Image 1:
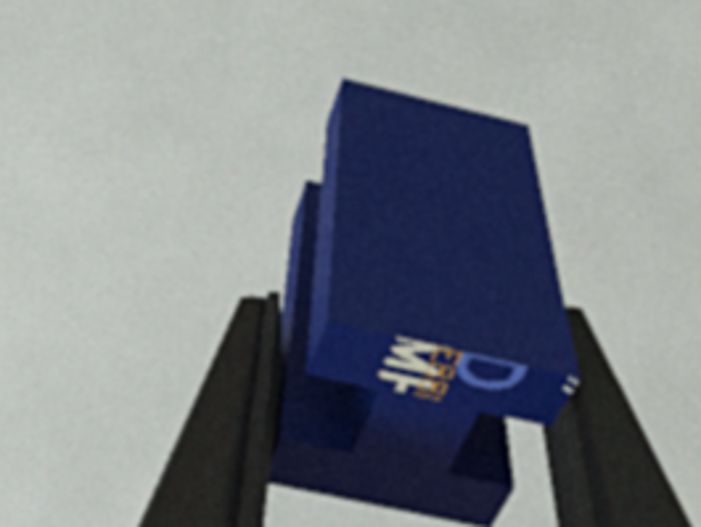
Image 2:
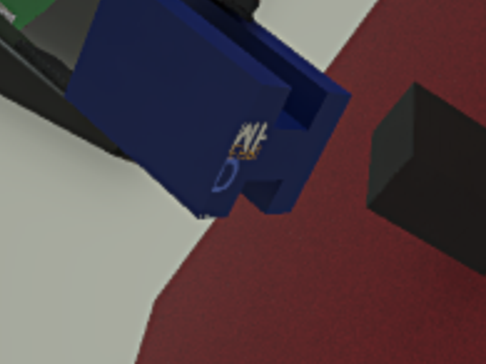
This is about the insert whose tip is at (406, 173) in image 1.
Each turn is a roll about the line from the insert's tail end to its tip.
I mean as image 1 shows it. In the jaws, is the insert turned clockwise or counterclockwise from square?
clockwise
